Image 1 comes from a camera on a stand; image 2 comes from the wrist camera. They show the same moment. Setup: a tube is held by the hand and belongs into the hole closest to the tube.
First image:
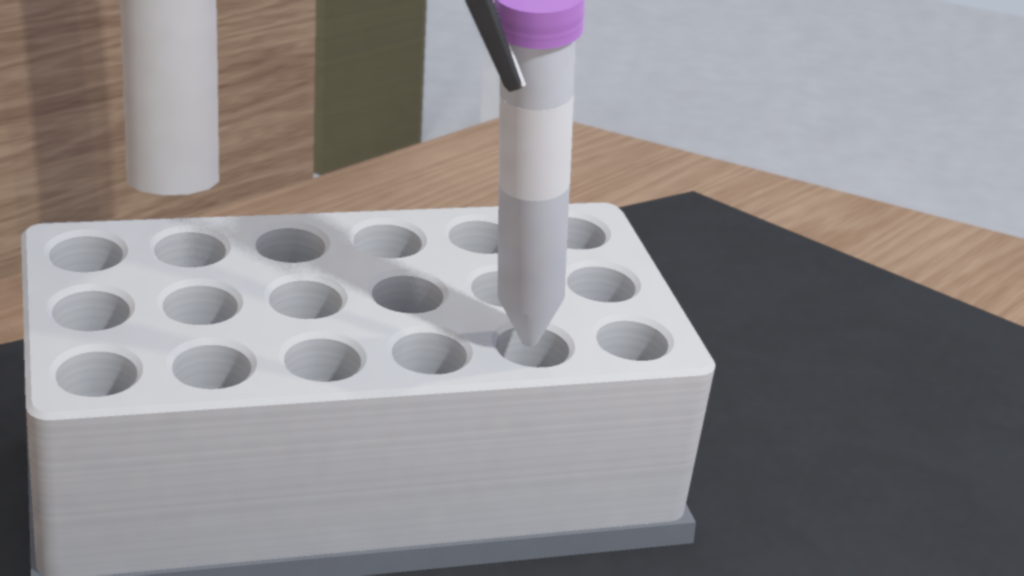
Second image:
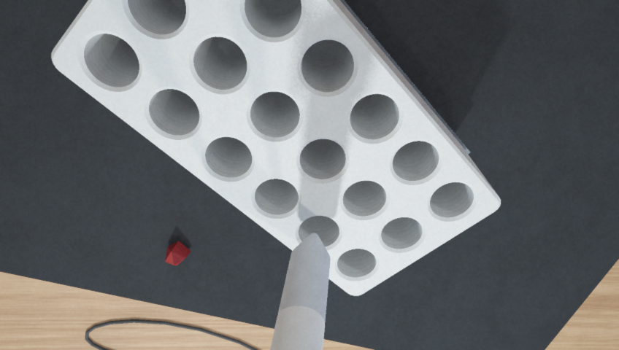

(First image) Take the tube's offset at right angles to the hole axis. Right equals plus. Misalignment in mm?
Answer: -1.2 mm
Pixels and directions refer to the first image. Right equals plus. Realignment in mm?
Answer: 1.2 mm
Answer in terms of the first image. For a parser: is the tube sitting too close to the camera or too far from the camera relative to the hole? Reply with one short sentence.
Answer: It is too close to the camera.
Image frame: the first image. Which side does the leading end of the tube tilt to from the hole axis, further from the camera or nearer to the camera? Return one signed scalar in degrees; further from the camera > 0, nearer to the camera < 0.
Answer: +5
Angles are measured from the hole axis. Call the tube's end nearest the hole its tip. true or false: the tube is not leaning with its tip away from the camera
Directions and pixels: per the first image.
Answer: false
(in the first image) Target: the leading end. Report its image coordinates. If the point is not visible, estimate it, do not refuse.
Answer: [529, 341]
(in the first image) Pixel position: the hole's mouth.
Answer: [533, 343]
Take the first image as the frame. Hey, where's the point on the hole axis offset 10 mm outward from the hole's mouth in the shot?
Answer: [536, 317]
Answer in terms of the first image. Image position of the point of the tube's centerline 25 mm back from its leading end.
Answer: [531, 279]
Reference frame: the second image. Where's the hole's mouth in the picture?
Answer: [318, 234]
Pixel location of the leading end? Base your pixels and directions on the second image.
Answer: [313, 236]
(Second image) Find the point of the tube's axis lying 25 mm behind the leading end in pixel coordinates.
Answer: [309, 266]
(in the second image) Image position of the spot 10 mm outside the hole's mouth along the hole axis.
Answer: [319, 245]
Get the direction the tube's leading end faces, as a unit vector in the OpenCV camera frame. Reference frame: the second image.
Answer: [0.10, -0.48, 0.87]
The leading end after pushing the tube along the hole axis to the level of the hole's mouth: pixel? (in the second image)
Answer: [313, 234]
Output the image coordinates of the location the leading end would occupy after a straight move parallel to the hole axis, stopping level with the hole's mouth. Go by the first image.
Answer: [528, 347]
